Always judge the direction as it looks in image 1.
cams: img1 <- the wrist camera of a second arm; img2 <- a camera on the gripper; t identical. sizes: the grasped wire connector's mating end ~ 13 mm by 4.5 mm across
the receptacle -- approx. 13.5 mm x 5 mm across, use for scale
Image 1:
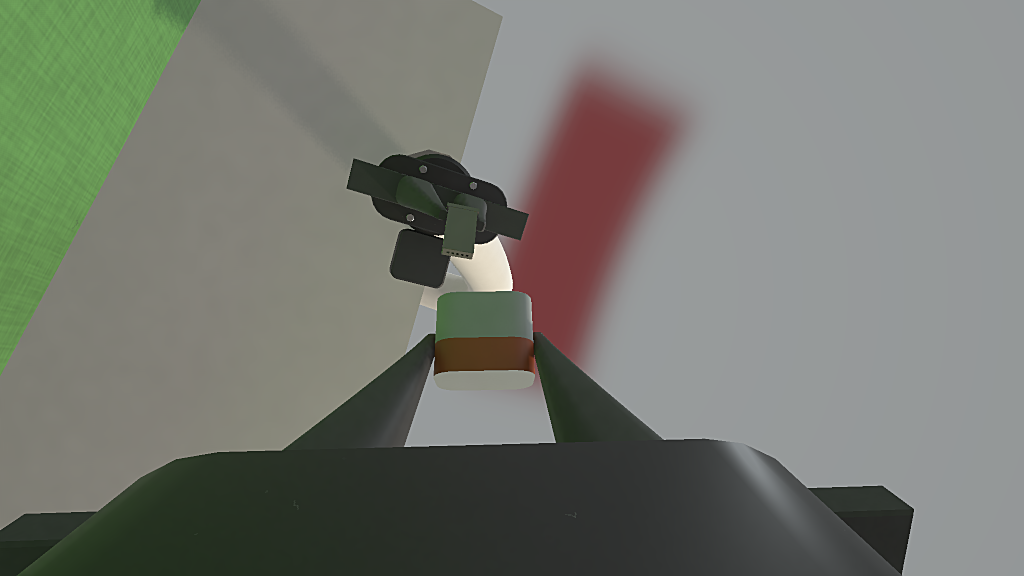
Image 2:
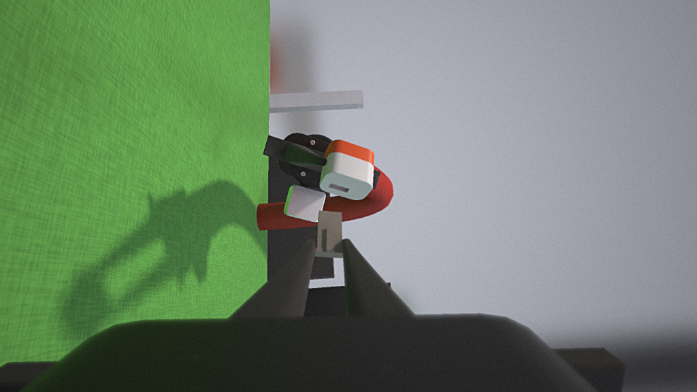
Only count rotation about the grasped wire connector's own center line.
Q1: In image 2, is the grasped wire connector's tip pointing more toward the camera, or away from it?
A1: Away
